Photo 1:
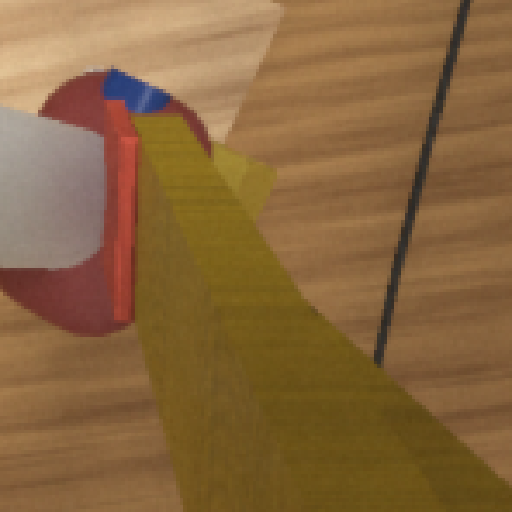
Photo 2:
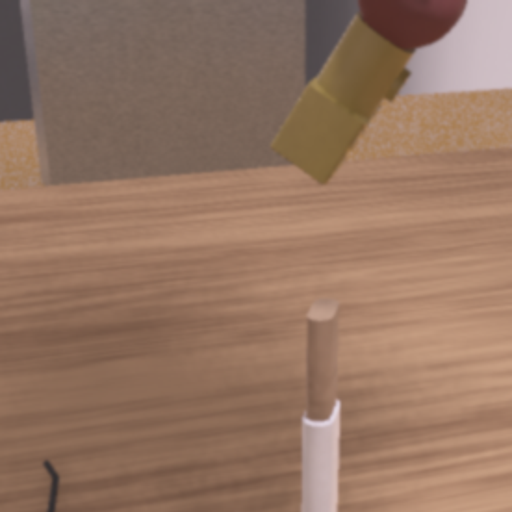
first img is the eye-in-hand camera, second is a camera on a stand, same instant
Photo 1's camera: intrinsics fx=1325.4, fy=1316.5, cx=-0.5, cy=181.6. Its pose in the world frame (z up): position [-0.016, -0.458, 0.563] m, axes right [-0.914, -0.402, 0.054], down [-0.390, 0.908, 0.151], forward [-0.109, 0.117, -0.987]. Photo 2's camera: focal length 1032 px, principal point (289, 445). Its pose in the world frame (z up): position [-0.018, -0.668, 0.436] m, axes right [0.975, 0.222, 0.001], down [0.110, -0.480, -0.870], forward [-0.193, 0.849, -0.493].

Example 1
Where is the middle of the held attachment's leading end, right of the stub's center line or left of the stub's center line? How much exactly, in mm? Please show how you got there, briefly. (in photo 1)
Leading end at (202, 220), stub at (147, 143)
Gap along the axis ≈ 33.7 mm
Pushed straight on, it lands at (161, 184)
Its miss has a component of 14.7 px right
Scale that way ≈ 5.93 px/mm
Offset = 14.7 / 5.93 = 2.5 mm
=> Right, 2.5 mm
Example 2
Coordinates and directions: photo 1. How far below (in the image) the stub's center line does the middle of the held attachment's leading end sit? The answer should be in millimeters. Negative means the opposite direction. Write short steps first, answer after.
Leading end at (202, 220), stub at (147, 143)
Gap along the axis ≈ 33.7 mm
Pushed straight on, it lands at (161, 184)
Its miss has a component of 41.0 px down in the image
Scale that way ≈ 5.88 px/mm
Offset = 41.0 / 5.88 = 7.0 mm
=> +7.0
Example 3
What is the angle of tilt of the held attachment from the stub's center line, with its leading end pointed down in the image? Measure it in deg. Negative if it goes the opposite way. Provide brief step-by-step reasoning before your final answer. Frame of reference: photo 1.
Leading end at (202, 220)
50 mm back along its center line: (61, 198)
If it were straight, that would be at (299, 304)
The difference has a component of 94.5 px up in the image
At about 9.1 px/mm, that's 94.5 / 9.1 = 10.4 mm
Its rear end leans asin(10.4 / 50) = 12° that way, so its leading end points down in the image
=> +12
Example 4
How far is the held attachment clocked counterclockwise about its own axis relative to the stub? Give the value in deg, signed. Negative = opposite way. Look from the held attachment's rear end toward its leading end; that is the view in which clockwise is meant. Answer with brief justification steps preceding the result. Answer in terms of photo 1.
Across its leading end, its midline runs from (168, 288) to (236, 150)
Matched to the stub, that would run from (169, 289) to (235, 149)
So it's rolled about 1° clockwise
=> -1
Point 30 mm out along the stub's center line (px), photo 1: (181, 168)
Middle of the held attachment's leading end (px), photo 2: (308, 155)
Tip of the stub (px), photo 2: (323, 309)
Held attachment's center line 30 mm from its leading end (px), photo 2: (385, 34)
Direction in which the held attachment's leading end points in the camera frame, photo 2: [-0.52, 0.68, 0.51]
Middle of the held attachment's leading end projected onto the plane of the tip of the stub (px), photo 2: (306, 299)
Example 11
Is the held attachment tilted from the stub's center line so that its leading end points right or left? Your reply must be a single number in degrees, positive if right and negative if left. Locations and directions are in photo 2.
-31
